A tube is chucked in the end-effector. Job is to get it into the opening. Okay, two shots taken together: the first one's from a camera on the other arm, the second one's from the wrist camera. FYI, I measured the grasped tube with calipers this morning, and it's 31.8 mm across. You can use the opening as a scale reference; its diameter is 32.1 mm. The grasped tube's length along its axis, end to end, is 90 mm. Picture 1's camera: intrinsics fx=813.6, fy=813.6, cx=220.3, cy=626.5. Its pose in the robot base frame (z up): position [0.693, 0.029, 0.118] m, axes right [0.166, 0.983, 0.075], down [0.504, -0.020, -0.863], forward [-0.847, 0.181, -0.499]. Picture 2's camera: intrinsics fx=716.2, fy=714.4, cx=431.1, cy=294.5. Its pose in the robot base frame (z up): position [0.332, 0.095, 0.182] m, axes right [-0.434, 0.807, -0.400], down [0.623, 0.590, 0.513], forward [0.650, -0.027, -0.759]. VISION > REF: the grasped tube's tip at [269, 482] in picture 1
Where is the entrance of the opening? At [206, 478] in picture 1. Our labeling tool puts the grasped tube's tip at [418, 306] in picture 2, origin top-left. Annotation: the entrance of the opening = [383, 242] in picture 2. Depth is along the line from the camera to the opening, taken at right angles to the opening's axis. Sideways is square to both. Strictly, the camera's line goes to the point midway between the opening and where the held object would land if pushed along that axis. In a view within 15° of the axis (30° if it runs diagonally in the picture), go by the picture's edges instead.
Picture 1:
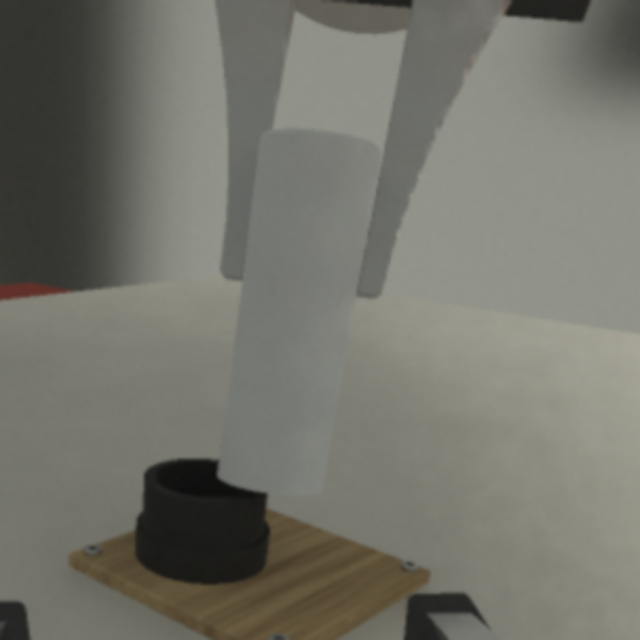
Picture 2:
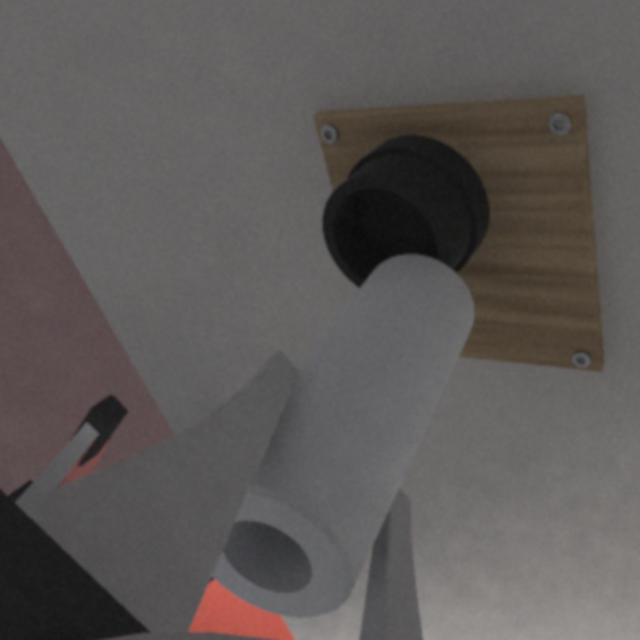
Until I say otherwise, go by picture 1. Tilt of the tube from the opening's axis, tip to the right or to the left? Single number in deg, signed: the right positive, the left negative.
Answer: -3

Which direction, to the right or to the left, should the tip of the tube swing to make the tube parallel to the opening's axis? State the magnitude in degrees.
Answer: 3° right

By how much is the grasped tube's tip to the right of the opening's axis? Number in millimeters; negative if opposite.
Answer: +19.4

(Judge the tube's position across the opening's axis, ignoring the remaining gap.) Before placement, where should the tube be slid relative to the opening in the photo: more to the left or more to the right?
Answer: It should be slid more to the left.

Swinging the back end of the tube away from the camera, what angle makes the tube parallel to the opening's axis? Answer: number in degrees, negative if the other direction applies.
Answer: -8

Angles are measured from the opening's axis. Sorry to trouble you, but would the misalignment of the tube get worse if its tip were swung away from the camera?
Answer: No

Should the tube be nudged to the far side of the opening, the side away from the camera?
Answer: Yes
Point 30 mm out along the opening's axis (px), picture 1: [213, 380]
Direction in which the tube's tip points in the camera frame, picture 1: [-0.13, 0.92, 0.37]
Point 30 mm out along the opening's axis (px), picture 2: [327, 299]
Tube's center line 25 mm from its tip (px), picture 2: [389, 354]
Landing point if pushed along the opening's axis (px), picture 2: [422, 301]
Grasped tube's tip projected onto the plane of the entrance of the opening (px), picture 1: [268, 489]

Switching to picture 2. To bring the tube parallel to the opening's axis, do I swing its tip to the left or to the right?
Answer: Right
